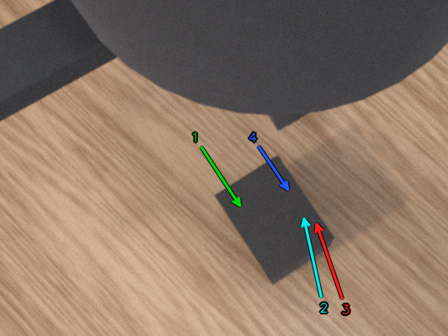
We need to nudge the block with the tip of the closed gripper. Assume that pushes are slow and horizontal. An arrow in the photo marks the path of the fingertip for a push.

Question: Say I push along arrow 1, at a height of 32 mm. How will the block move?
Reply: It slides, and turns counterclockwise by about 5° (seen from above).
